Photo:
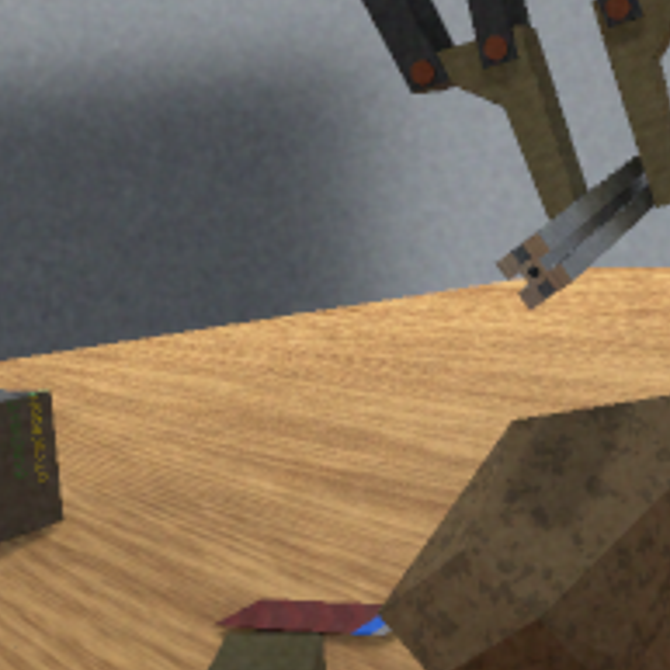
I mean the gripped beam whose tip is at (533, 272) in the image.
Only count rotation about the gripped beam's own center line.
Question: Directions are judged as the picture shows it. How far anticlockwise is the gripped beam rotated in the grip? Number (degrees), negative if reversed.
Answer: 19.1
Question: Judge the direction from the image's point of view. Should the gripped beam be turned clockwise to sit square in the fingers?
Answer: yes
